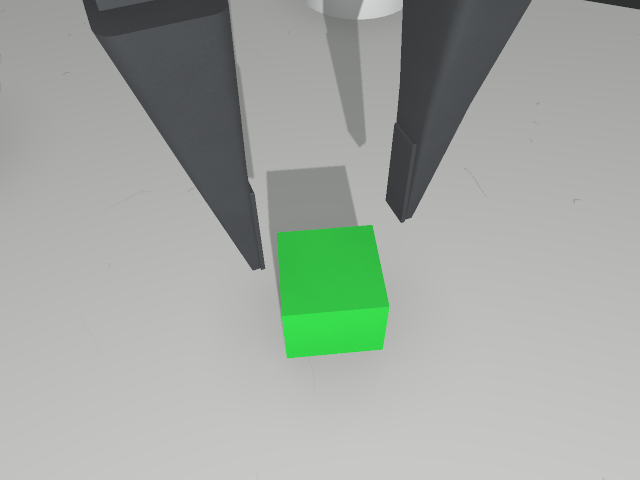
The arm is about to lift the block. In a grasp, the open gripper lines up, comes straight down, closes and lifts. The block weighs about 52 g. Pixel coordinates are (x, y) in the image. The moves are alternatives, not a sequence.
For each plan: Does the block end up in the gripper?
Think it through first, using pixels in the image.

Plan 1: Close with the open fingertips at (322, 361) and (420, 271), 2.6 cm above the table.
Way in: clear.
The fingers overlap it by 0.8 cm from their tips.
They meet a corner or a slope.
That's too steep for friction to hold.
Answer: No

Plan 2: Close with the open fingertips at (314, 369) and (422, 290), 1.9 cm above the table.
Way in: clear.
The fingers overlap it by 1.5 cm from their tips.
They meet a corner or a slope.
That's too steep for friction to hold.
Answer: No

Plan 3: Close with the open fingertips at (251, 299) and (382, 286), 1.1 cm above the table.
Way in: clear.
The fingers overlap it by 2.3 cm from their tips.
Width at the pads: 4.1 cm
Once gripped, the pads press on it head-on.
Weight: about 52 g
Center of mass: (329, 291), 0.4 cm horizontally from the middle of where it's gripped
The pads can hold that.
Answer: Yes

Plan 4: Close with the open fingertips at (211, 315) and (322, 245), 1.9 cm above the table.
Way in: a finger hits the block at (334, 233).
Answer: No

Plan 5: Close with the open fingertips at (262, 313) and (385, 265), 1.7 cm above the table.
Way in: clear.
The fingers overlap it by 1.6 cm from their tips.
Width at the pads: 4.6 cm
Once gripped, the pads press on it about 15° from head-on.
Weight: about 52 g
Center of mass: (329, 291), 0.2 cm horizontally from the middle of where it's gripped
The pads can hold that.
Answer: Yes

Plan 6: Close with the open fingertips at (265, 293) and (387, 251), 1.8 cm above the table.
Way in: clear.
The fingers overlap it by 1.6 cm from their tips.
Width at the pads: 4.6 cm
Once gripped, the pads press on it about 10° from head-on.
Weight: about 52 g
Center of mass: (329, 291), 1.1 cm horizontally from the middle of where it's gripped
The pads can hold that.
Answer: Yes
